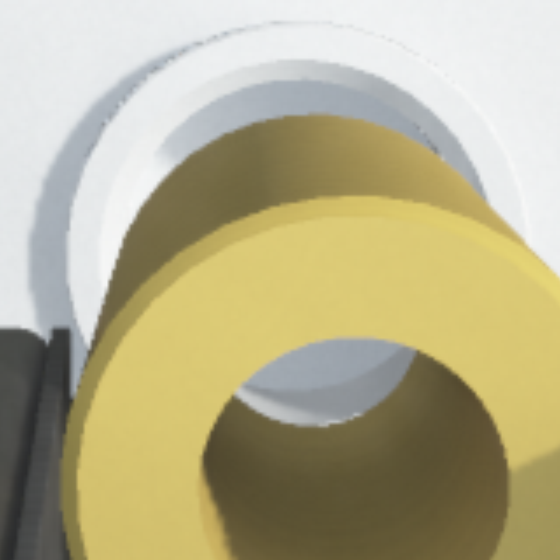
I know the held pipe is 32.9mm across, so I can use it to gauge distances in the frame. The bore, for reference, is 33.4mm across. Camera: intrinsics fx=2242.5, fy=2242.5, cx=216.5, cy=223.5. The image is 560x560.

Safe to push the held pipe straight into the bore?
Yes. It's lined up and straight, so guide it straight in.

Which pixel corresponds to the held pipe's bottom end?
(312,319)

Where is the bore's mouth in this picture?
(297,257)

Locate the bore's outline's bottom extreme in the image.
(296,430)

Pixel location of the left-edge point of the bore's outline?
(120,257)

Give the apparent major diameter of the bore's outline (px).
353 px

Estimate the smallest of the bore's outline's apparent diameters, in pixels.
346 px

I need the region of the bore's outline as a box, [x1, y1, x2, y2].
[121, 82, 472, 429]

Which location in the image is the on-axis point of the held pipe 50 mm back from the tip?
(349,470)

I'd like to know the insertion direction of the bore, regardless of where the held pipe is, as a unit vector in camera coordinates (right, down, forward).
[0.00, -0.13, 0.99]

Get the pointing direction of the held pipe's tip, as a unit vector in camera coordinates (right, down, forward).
[0.00, -0.13, 0.99]

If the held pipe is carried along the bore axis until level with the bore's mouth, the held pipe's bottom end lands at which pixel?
(297,257)

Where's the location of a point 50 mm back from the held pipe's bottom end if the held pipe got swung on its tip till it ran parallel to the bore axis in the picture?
(349,472)

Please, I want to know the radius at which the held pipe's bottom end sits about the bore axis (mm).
0 mm
